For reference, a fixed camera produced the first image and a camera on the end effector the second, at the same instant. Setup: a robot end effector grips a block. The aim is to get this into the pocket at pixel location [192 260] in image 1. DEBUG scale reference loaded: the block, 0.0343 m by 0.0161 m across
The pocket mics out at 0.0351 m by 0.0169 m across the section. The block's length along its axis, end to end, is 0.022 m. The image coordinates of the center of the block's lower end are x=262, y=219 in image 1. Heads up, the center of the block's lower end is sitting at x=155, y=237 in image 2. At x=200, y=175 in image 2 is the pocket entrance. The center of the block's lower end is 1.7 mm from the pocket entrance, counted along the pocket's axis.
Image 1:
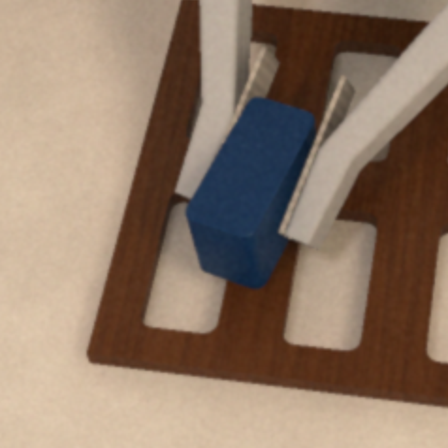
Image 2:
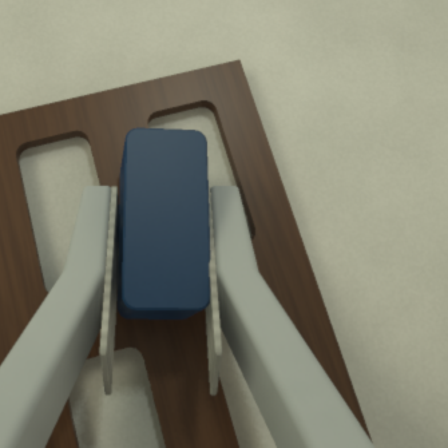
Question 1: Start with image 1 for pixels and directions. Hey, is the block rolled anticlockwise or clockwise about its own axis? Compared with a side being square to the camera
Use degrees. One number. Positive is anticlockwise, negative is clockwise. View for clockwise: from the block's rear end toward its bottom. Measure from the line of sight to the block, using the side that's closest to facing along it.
-35
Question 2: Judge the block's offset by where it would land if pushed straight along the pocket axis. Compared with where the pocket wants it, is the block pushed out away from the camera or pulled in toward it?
Pushed out
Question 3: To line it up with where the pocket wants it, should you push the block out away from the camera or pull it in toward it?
Pull in
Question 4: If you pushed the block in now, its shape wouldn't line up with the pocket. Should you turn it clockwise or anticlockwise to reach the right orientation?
Turn it anticlockwise.
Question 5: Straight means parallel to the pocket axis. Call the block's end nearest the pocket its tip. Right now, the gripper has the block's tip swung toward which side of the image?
Right
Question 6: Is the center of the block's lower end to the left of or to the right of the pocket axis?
Right
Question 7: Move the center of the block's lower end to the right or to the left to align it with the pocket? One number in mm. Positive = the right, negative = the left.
-16.5
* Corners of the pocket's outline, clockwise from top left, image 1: x=171, y=190, x=244, y=198, x=215, y=334, x=137, y=325
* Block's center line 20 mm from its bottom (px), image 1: x=251, y=168
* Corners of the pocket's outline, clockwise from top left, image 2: x=144, y=113, x=213, y=97, x=259, y=239, x=186, y=259
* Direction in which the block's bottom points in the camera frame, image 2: [-0.10, 0.35, 0.93]
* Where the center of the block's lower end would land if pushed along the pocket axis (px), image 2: x=155, y=238
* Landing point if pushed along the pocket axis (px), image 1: x=262, y=223
